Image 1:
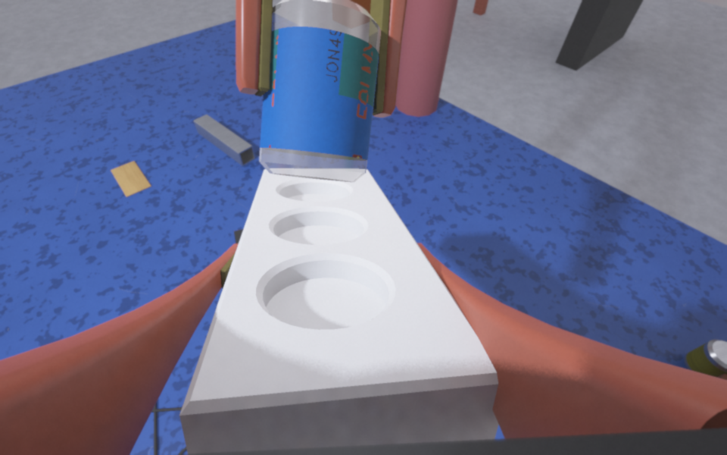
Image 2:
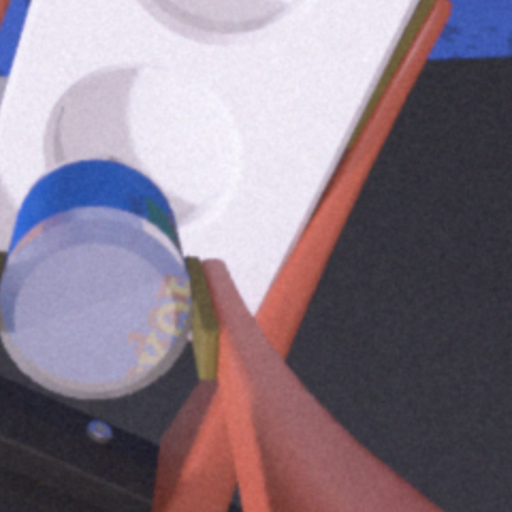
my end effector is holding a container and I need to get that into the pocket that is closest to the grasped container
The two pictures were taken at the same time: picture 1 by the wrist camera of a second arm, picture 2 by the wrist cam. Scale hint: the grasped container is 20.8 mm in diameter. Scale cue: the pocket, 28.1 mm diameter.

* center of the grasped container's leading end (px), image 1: (312, 177)
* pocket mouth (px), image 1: (327, 284)
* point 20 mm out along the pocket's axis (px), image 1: (327, 200)
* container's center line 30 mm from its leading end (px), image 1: (326, 15)
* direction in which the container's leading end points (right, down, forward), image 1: [-0.11, 0.98, 0.14]
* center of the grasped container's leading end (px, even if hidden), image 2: (96, 226)
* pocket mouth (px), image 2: (141, 157)
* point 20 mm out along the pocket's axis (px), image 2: (121, 222)
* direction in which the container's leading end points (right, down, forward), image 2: [-0.06, -0.33, 0.94]
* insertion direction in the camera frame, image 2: [0.12, -0.50, 0.86]
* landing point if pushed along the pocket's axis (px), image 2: (125, 147)
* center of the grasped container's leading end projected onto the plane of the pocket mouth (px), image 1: (313, 283)
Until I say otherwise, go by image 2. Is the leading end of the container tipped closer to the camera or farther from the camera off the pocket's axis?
farther
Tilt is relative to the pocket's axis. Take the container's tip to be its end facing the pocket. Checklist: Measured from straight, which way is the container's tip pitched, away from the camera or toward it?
The tip is pitched 14° away from the camera.
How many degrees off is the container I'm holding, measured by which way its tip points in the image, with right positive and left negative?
-6°
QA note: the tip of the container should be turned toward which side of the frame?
Right
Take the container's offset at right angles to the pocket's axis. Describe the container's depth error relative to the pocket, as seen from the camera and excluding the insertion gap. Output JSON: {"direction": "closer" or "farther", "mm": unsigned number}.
{"direction": "closer", "mm": 0.8}
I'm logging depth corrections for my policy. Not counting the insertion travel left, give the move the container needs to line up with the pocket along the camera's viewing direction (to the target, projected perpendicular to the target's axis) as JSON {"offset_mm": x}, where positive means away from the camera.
{"offset_mm": 0.8}
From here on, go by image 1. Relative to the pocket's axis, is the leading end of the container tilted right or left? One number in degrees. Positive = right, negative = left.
-5
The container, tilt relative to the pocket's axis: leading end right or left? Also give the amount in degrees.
left, 5°
